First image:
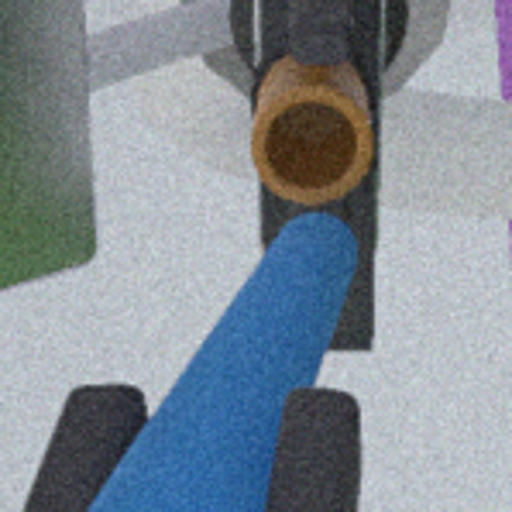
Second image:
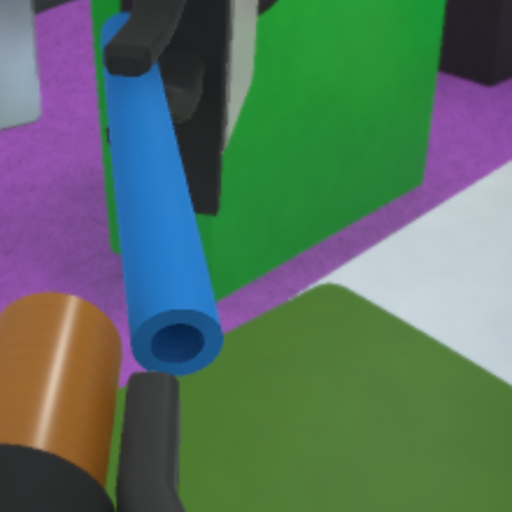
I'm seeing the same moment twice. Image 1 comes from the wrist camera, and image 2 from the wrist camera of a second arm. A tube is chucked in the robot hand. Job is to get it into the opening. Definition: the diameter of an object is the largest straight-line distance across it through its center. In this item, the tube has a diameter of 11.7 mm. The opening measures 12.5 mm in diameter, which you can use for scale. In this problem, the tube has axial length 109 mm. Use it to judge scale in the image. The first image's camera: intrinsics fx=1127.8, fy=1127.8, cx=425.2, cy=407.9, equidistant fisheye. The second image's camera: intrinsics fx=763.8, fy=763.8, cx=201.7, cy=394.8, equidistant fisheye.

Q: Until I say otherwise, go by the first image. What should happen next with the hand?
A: Swing the tube's rear end 7 degrees right and 8 degrees away from the camera, pivoting on its tip. Shift the tube 0.6 mm left and 15.2 mm toward the camera. Then guide it straight in.
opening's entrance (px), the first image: [311, 146]
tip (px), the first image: [316, 253]
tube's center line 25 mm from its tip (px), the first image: [292, 300]
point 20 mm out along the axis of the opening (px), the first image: [311, 191]
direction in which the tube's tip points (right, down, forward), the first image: [0.02, -0.35, 0.94]
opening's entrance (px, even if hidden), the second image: [56, 346]
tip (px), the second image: [177, 344]
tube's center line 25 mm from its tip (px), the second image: [157, 229]
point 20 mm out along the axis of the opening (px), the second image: [77, 263]
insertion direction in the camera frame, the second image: [0.00, 0.66, -0.75]
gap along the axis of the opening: 1.2 mm
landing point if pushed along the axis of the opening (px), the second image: [177, 349]
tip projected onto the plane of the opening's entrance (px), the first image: [316, 250]
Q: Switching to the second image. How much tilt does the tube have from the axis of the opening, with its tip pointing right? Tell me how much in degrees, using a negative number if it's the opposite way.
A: 9
